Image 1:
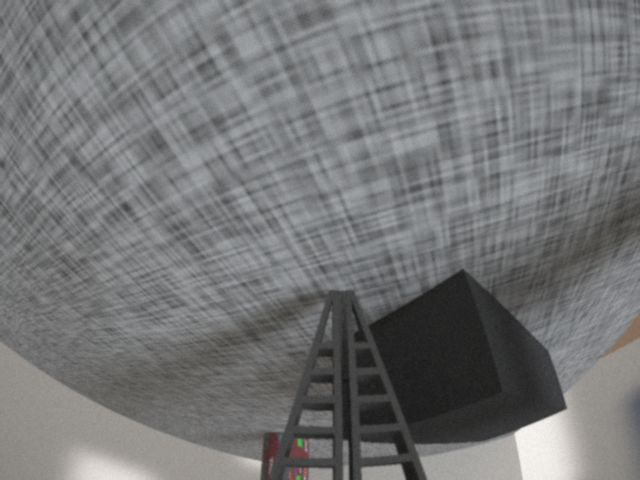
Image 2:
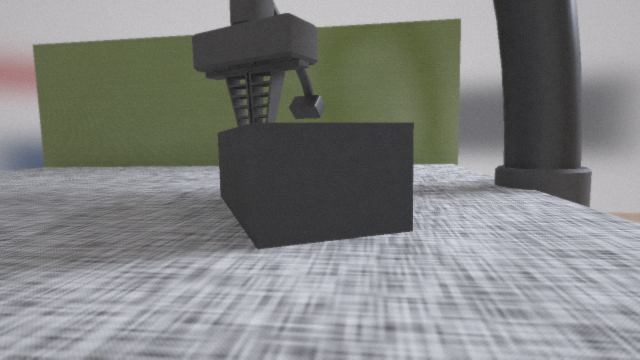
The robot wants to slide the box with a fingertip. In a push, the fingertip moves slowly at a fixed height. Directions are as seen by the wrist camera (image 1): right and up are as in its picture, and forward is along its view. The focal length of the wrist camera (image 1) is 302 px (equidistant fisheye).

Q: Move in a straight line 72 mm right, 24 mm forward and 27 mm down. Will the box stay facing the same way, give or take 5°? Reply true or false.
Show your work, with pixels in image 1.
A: The push goes from [341, 292] to [458, 326].
In image 1, it goes mostly right.
The center of mass is at [480, 388]. Projected to the push's height, it's at [472, 358].
The push's line passes above the center of mass.
Pushing right, above the center of mass, turns it clockwise.
Answer: false
